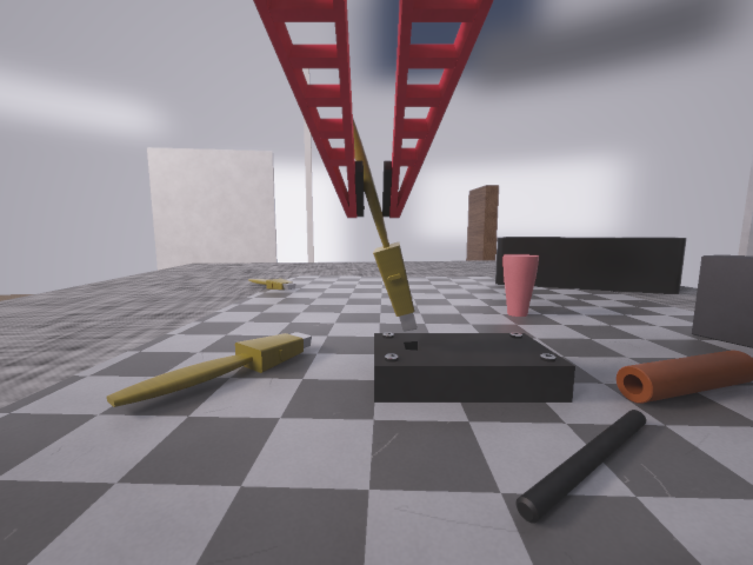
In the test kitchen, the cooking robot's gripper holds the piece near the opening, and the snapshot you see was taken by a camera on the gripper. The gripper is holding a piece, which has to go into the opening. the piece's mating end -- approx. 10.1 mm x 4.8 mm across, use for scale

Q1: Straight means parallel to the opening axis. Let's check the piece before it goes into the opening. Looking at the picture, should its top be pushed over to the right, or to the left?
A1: Right
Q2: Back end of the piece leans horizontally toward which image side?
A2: Left
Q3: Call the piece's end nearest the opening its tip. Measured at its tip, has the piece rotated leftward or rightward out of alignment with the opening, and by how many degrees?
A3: Rightward, 16°
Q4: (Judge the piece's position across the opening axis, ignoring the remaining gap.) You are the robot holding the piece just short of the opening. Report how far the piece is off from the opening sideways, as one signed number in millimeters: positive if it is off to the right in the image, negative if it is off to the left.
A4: -0.9 mm
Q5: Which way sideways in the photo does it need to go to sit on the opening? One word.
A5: right
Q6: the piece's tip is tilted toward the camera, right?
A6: no
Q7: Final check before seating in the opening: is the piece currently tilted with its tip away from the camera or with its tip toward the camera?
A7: It is tilted with its tip 4° away from the camera.
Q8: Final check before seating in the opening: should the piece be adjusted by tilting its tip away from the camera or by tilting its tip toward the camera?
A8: It should be adjusted by tilting its tip 4° toward the camera.
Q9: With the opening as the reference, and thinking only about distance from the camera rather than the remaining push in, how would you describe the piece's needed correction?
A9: Further from the camera
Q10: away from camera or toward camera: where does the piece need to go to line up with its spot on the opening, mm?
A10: away from camera, 2.4 mm
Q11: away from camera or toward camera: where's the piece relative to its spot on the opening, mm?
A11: toward camera, 2.4 mm
